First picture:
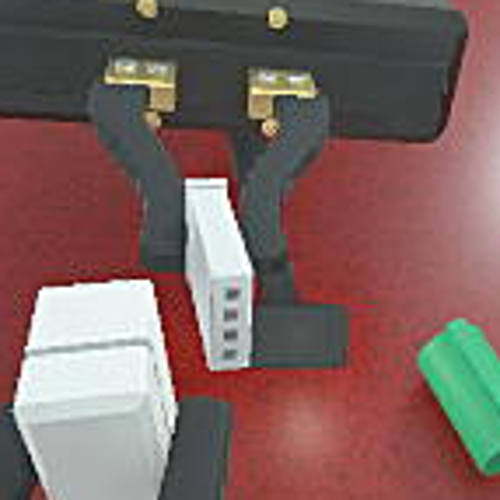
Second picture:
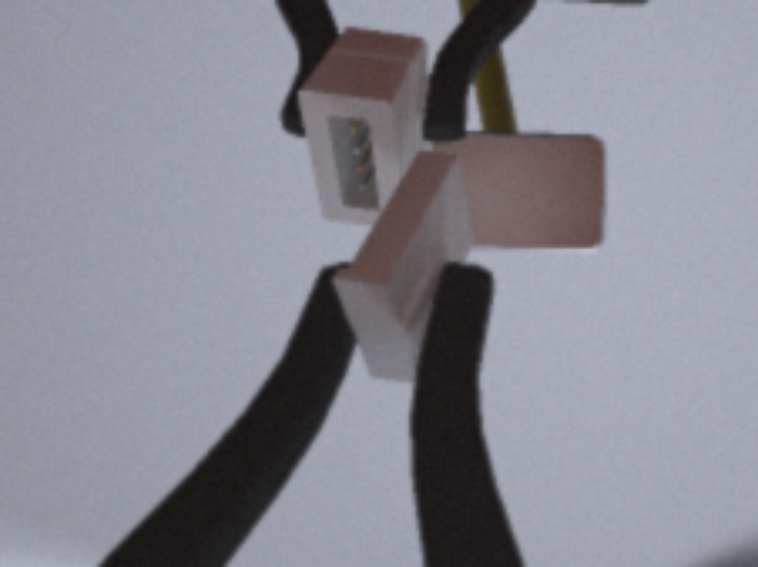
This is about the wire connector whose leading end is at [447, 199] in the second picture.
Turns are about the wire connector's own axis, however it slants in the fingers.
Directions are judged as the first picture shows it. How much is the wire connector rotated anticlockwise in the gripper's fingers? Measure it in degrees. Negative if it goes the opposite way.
0
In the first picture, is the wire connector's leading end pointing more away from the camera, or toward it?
toward
